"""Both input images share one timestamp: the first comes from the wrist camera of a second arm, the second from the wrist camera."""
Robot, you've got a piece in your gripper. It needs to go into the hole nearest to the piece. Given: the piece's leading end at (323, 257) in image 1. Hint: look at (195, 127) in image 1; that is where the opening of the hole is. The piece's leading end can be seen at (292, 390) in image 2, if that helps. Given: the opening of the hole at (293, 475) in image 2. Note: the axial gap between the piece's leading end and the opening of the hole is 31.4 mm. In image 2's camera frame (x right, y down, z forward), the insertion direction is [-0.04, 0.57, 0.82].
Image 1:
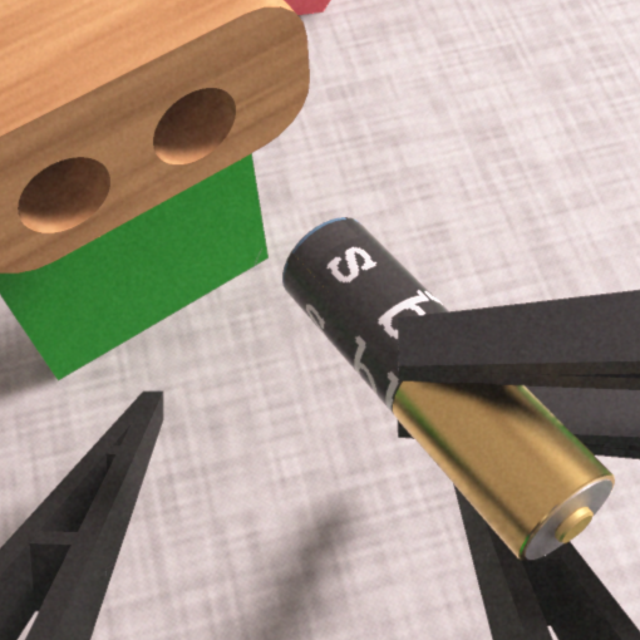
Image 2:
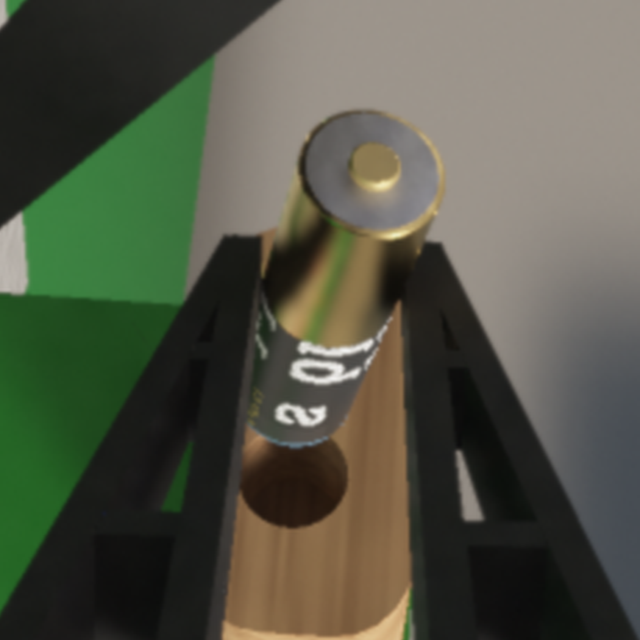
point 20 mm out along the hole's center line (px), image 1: (264, 213)
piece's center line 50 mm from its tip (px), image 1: (569, 520)
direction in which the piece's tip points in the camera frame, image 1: [-0.56, -0.64, 0.53]
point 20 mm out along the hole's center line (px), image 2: (293, 411)
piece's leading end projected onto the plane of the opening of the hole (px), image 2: (292, 494)
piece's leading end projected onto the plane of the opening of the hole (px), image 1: (209, 119)
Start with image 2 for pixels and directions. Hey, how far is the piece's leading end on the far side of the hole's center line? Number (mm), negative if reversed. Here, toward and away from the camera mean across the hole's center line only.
-2.6
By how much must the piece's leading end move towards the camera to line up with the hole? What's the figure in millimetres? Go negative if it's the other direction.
-2.6
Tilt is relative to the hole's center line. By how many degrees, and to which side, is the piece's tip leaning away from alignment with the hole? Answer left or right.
9 degrees, left
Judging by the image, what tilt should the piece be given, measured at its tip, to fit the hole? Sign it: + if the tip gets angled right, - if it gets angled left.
9°
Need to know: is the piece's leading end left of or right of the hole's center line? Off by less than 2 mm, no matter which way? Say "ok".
ok
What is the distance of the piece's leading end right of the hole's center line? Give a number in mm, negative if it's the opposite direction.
-0.1
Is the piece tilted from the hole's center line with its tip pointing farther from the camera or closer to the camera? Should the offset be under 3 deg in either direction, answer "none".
none
